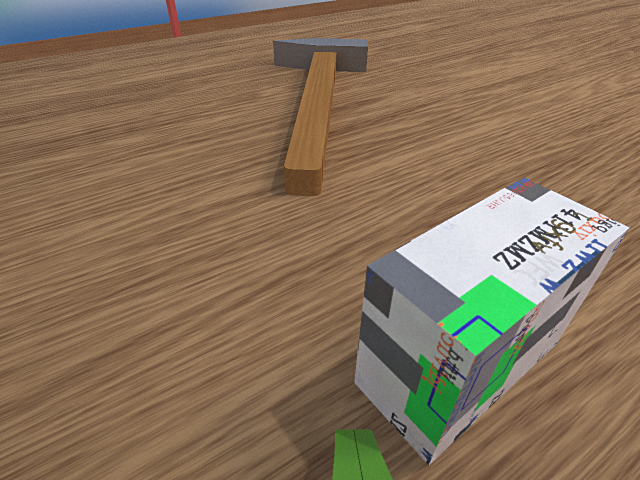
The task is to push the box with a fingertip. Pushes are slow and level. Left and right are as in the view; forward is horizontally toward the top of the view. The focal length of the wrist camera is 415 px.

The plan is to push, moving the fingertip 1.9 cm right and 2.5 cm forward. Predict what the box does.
It slides, and turns clockwise by about 5° (seen from above).

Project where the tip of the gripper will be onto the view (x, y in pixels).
(403, 363)

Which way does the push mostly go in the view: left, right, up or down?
up

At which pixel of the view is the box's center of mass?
(479, 312)

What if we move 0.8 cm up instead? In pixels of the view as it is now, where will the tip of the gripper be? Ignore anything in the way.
(354, 424)

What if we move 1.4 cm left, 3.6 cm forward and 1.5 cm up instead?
(308, 311)

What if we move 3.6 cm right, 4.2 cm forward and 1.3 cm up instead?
(448, 303)
